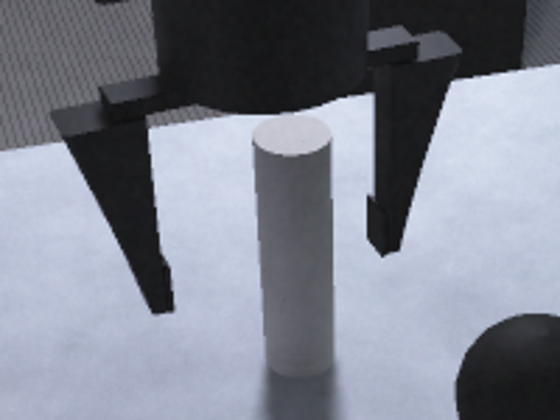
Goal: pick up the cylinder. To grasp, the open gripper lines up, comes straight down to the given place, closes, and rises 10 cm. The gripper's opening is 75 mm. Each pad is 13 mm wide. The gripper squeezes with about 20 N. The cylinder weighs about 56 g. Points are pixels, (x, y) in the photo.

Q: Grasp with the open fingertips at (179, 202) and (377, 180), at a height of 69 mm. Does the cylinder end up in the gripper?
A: No
